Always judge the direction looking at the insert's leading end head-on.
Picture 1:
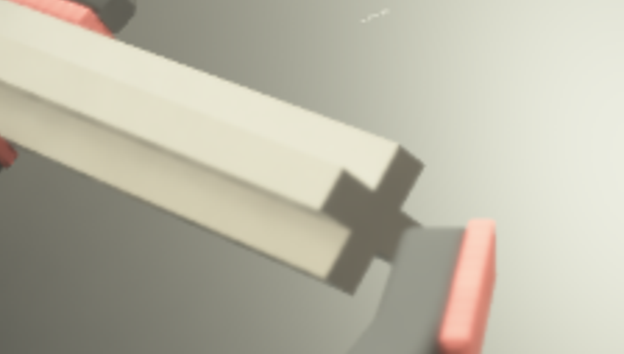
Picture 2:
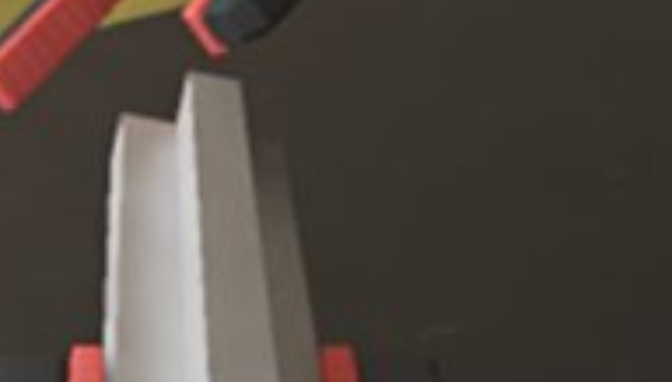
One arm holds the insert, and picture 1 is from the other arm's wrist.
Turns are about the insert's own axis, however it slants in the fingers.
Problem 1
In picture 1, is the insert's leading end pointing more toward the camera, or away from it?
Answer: Toward

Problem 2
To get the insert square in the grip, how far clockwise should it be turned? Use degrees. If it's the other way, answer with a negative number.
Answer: 12
